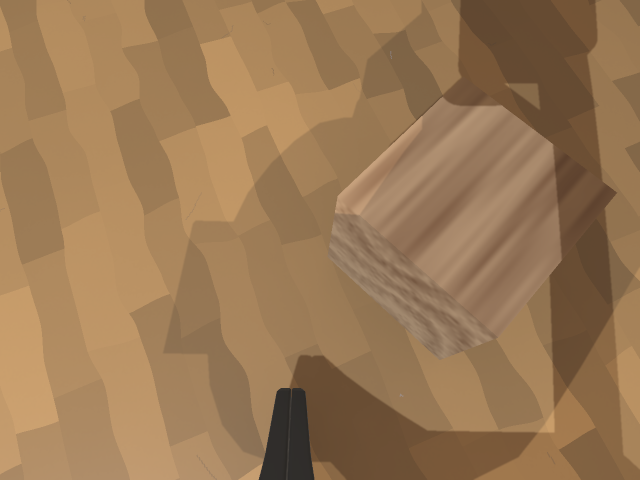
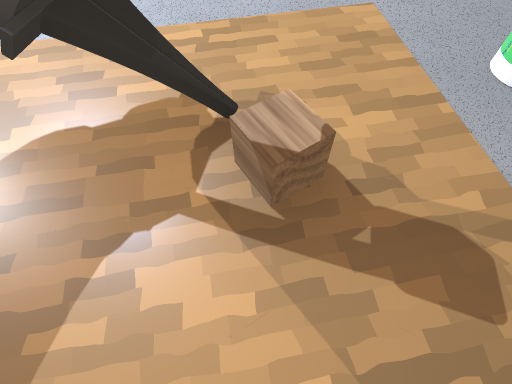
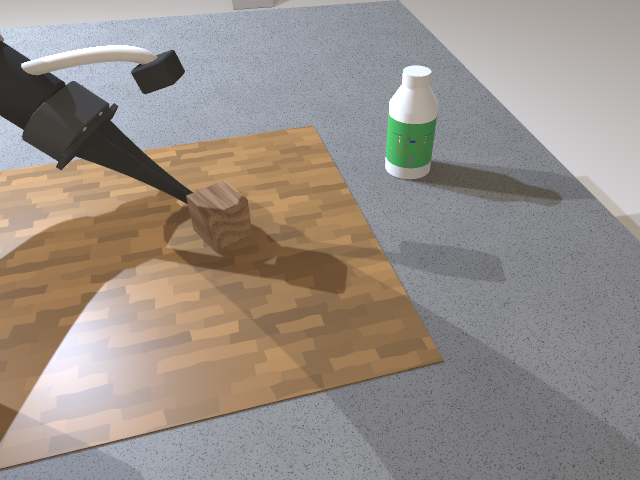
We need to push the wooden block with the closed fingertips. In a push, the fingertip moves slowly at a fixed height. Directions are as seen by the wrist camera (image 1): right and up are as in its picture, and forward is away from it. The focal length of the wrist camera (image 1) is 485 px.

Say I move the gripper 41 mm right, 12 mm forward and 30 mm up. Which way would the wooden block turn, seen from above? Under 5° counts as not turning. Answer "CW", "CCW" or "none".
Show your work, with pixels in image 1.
The push goes from [291, 401] to [436, 281].
In image 1, it goes mostly right.
The center of mass is at [450, 229]. Projected to the push's height, it's at [435, 248].
The push's line passes below the center of mass.
Pushing right, below the center of mass, turns it counterclockwise.
Answer: CCW
